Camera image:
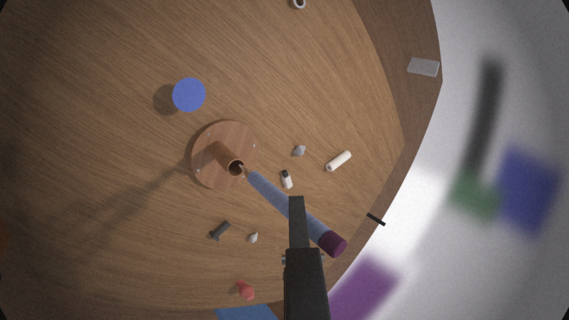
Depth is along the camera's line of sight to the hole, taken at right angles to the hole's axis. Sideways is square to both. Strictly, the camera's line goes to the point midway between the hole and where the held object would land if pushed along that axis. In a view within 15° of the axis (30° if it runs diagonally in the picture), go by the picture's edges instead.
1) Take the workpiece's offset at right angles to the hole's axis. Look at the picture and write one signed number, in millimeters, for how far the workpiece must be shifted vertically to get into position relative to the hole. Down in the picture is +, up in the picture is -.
+4.9 mm
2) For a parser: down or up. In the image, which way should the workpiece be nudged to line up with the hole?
down
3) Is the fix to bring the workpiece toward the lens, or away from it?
Away from the lens, 5.3 mm.
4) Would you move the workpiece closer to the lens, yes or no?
No
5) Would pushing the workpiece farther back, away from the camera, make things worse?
No
